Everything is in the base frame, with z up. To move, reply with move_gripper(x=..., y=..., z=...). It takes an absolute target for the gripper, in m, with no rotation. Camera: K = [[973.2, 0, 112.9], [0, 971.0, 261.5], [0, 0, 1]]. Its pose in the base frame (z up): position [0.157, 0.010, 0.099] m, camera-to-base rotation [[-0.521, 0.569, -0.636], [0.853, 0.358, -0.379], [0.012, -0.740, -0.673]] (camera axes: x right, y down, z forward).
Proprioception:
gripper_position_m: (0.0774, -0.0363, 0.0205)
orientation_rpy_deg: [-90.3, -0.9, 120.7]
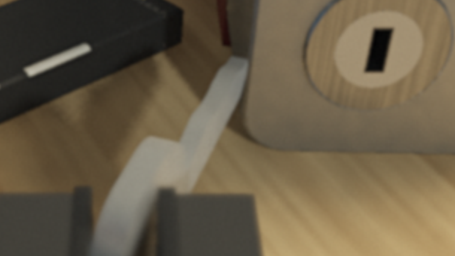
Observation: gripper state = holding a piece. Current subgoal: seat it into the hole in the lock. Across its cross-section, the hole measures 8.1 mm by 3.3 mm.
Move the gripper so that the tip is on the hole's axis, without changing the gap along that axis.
move_gripper(x=0.0664, y=-0.0175, z=0.0225)
